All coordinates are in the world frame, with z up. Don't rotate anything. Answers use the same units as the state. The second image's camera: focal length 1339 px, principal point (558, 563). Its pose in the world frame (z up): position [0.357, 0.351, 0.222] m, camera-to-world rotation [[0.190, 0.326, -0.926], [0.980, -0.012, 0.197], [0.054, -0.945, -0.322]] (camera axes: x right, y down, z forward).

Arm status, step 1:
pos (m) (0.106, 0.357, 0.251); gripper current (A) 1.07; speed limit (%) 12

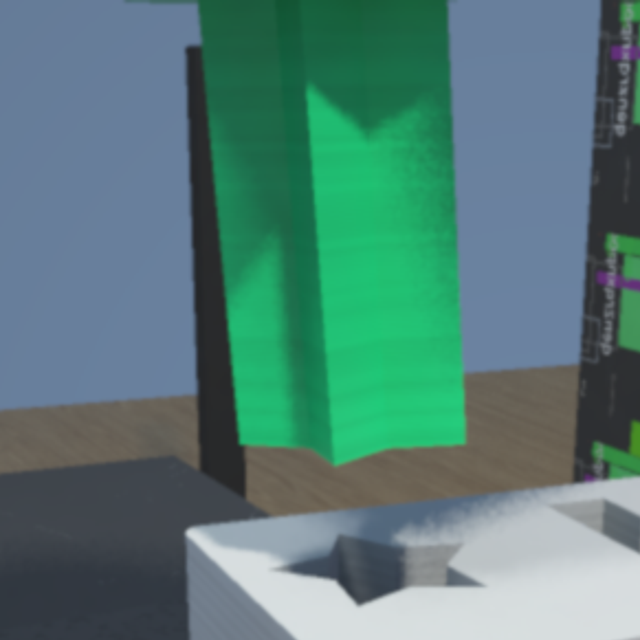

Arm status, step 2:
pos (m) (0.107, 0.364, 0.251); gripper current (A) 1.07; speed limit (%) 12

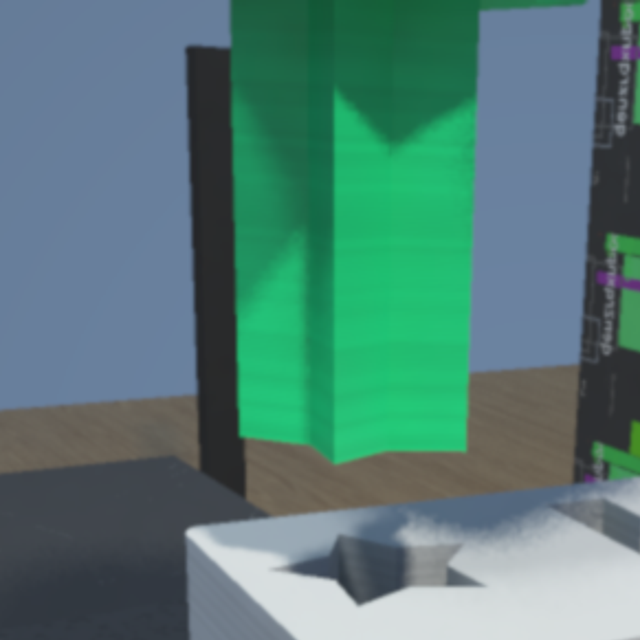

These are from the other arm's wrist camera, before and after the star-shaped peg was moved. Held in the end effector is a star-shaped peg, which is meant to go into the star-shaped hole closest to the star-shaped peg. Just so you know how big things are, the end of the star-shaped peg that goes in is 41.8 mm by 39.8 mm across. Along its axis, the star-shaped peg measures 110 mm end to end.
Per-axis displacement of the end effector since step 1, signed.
(0.001, 0.007, 0.000)

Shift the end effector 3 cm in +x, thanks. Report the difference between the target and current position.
(0.030, 0.000, 0.000)
